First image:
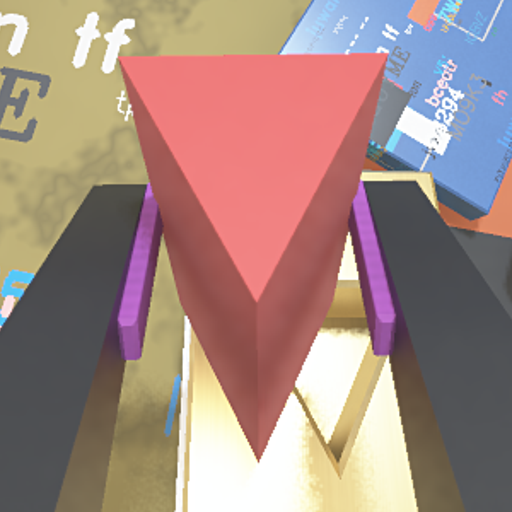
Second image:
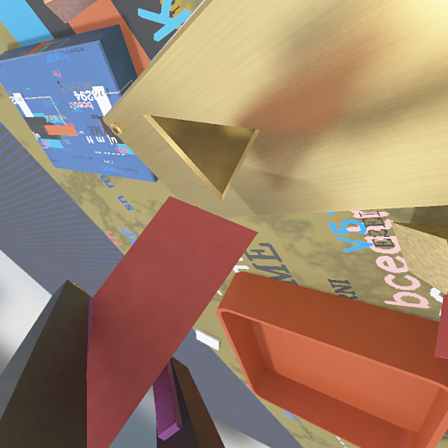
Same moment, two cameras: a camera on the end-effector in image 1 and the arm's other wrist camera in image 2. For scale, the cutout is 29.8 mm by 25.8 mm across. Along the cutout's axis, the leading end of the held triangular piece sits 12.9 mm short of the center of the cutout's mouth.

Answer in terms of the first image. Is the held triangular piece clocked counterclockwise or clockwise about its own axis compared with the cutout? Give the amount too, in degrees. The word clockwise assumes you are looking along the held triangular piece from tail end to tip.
0°
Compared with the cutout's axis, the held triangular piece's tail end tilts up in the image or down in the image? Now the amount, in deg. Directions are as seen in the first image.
Up, 5°
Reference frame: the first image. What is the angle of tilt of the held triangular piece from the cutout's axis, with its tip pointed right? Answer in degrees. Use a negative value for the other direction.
4
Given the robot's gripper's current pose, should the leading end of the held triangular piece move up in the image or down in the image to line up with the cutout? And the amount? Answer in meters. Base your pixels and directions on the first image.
Up, 0.004 m
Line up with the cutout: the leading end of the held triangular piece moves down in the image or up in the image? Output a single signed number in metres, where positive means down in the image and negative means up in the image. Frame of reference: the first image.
-0.004
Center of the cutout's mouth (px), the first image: (330, 339)
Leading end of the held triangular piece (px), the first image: (257, 350)
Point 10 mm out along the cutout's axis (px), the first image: (340, 326)
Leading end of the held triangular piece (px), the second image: (218, 227)
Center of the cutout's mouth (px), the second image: (203, 152)
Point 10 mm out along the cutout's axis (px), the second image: (179, 181)
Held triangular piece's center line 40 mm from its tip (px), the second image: (114, 372)
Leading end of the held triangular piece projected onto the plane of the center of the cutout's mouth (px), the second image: (248, 188)
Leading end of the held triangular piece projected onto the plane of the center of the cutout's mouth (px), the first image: (251, 365)
